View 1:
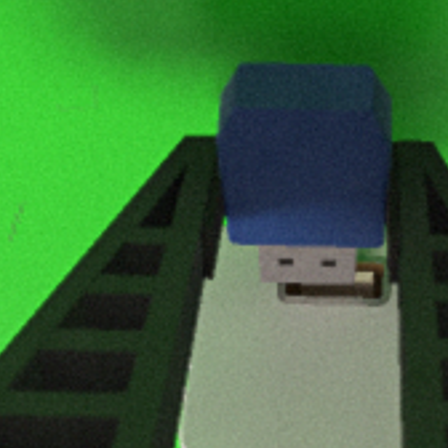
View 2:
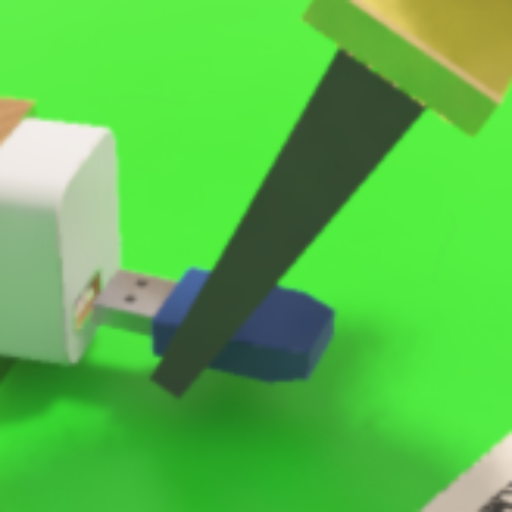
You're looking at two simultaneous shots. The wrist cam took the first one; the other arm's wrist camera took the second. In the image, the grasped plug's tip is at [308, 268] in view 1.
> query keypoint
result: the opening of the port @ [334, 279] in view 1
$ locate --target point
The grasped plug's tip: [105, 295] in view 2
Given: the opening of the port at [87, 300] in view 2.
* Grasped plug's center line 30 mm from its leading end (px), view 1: [305, 136]
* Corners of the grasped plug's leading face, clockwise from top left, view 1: [262, 252], [355, 254], [355, 285], [260, 283]
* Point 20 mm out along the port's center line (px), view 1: [323, 204]
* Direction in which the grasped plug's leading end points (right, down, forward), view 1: [-0.04, 0.56, 0.83]
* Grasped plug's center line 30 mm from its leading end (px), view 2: [269, 332]
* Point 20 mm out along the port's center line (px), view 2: [199, 317]
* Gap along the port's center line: 2.1 mm
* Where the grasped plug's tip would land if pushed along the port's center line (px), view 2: [94, 293]
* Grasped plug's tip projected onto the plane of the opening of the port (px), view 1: [309, 276]

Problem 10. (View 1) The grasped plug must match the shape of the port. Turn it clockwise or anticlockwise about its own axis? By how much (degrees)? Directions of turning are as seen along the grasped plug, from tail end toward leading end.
Clockwise, 2°

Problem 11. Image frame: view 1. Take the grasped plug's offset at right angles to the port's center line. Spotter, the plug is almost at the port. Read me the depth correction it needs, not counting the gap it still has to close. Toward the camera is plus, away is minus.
+1.1 mm

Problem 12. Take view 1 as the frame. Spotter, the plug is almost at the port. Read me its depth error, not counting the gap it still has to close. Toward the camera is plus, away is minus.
-1.1 mm

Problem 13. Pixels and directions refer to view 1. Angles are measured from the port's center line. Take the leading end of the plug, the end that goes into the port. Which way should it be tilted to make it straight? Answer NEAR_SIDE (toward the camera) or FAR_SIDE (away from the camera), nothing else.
FAR_SIDE

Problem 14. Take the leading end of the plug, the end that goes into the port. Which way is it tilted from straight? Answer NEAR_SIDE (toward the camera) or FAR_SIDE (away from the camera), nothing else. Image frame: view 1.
NEAR_SIDE

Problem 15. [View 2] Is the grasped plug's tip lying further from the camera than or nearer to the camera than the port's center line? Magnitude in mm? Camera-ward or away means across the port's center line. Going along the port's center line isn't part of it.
Further, 3.0 mm

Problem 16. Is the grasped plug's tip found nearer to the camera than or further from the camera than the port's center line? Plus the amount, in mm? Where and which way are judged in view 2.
Further, 3.0 mm
